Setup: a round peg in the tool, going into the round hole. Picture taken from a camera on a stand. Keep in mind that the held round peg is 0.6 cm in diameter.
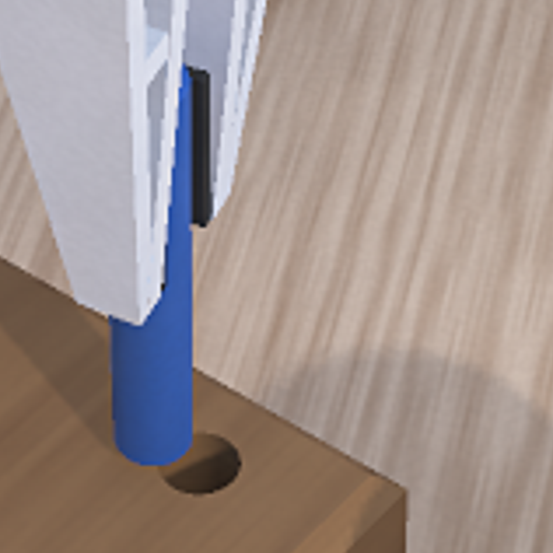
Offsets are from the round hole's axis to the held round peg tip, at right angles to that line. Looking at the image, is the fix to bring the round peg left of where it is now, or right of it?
The fix is to bring it right.
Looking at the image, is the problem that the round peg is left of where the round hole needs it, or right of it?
It's left of it.
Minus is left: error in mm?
-3.3 mm
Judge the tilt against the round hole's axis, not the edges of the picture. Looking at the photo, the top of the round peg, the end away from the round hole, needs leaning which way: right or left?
left
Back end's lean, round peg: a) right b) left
a
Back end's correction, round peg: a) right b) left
b
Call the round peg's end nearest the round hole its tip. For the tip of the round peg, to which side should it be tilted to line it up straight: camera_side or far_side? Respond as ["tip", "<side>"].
["tip", "camera_side"]
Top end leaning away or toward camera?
toward
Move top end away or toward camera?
away
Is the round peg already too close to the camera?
No
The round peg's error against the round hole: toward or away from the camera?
Away
